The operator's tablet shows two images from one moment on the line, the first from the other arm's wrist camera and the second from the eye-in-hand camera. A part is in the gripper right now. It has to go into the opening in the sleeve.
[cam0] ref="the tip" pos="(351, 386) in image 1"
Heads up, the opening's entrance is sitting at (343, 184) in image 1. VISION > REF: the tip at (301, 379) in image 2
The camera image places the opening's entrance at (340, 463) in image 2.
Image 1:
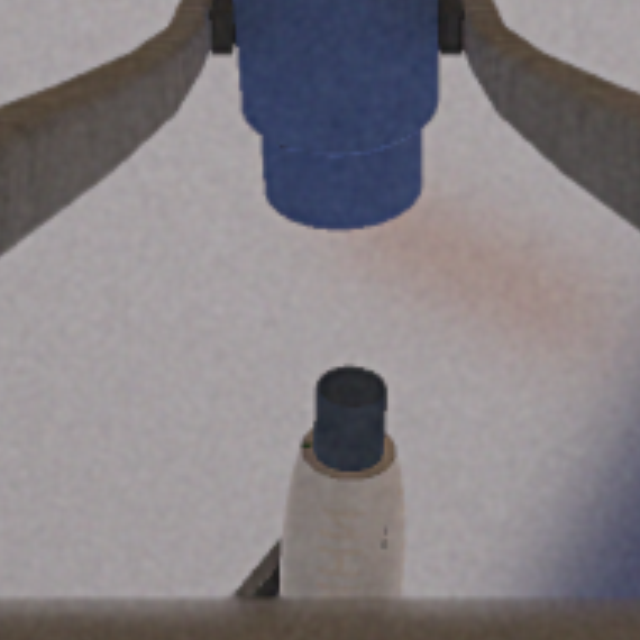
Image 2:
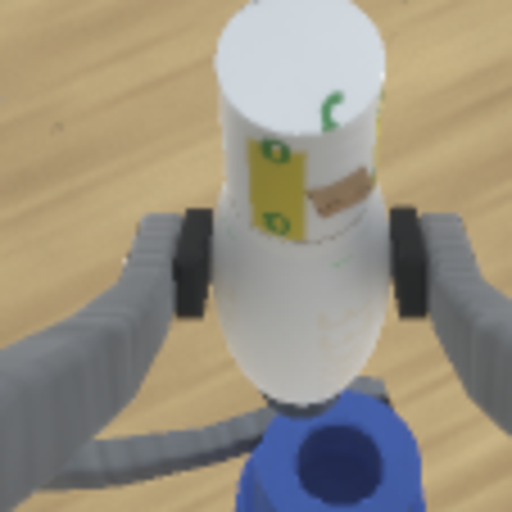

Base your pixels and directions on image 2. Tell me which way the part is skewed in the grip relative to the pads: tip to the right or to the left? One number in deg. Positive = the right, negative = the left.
0
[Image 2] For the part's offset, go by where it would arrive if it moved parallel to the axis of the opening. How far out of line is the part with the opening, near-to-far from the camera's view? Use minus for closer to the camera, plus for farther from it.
-2.2 mm
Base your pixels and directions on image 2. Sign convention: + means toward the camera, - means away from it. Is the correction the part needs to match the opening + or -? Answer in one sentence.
The correction is -.
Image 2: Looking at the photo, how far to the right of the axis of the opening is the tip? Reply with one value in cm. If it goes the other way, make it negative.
-0.45
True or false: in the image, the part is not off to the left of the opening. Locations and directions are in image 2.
False
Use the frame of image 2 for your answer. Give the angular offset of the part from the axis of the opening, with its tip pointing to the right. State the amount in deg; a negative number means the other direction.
3
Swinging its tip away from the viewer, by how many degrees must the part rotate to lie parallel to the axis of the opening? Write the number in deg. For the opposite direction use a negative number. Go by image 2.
-7
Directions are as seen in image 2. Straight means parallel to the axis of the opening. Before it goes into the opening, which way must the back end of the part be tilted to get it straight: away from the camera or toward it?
The back end must be tilted 7° away from the camera.
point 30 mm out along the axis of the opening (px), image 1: (353, 439)
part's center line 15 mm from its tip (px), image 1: (344, 518)
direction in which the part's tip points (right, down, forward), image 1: [0.04, -0.94, -0.33]
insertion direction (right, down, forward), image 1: [-0.03, -0.90, -0.43]
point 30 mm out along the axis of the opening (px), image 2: (379, 297)
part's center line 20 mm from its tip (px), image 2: (301, 277)
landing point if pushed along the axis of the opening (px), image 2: (284, 475)
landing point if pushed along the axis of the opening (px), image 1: (345, 216)
